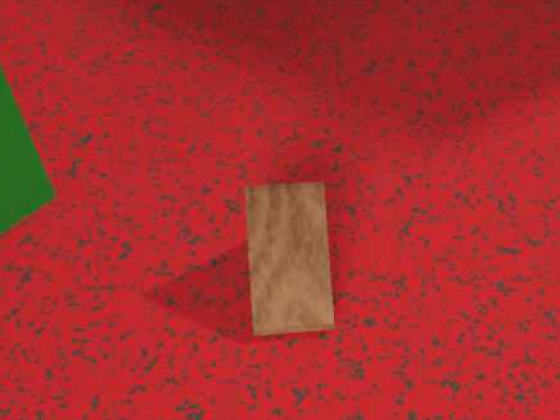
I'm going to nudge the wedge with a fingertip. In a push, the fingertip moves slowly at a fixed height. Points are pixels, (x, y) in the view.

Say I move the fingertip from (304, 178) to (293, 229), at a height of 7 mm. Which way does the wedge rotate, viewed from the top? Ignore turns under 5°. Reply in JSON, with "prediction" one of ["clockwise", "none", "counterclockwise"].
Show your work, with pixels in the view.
In the view, it goes mostly down.
The center of mass is at (289, 252).
The push's line passes through the center of mass.
Pushing down, through the center of mass, slides it with almost no turn.
Answer: {"prediction": "none"}
